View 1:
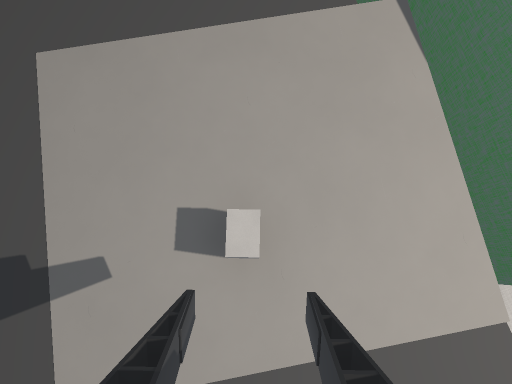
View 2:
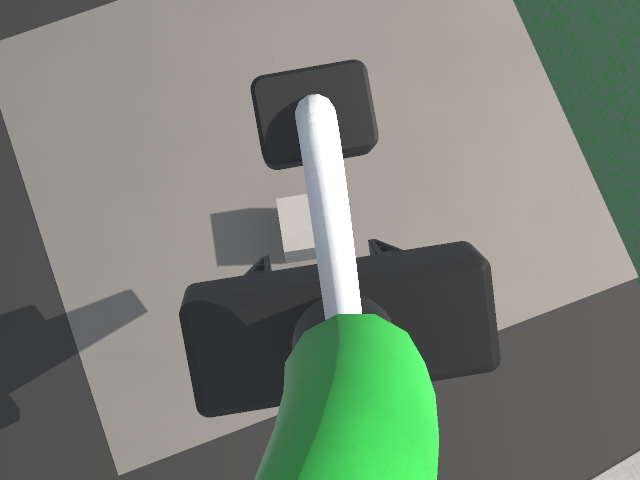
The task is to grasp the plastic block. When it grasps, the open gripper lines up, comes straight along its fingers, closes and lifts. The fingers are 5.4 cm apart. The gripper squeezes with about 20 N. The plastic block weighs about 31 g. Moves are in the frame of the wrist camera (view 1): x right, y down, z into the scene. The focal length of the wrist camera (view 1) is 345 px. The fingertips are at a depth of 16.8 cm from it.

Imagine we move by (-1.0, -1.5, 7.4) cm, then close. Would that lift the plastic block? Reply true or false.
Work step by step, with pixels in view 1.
Open fingertips: (199, 248) and (276, 249)
Their height above the table: 5.3 cm
Way in: clear.
Between the pads: nothing. They close 1.2 cm short of it.
Answer: false
